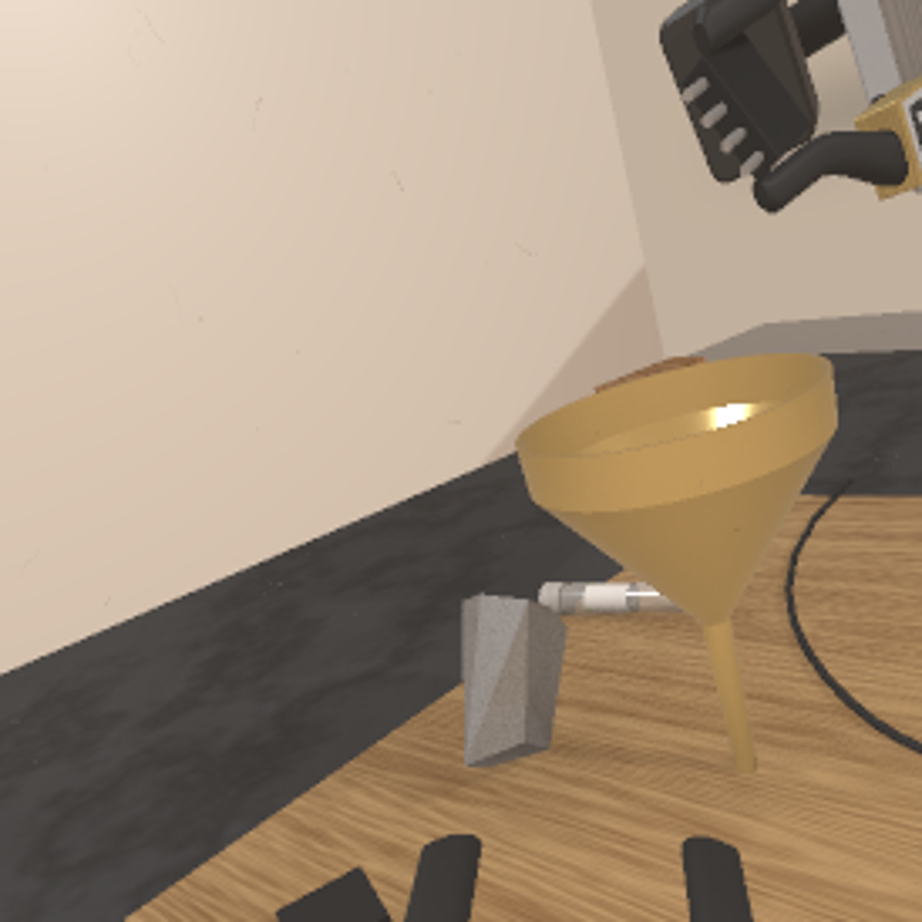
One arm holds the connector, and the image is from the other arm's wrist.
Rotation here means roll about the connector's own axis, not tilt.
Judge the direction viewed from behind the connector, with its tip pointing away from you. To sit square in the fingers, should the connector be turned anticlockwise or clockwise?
anticlockwise

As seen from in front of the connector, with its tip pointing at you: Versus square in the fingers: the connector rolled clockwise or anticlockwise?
anticlockwise

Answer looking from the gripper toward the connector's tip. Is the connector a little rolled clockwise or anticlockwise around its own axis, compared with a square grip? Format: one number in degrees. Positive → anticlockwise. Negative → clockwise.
-18.3
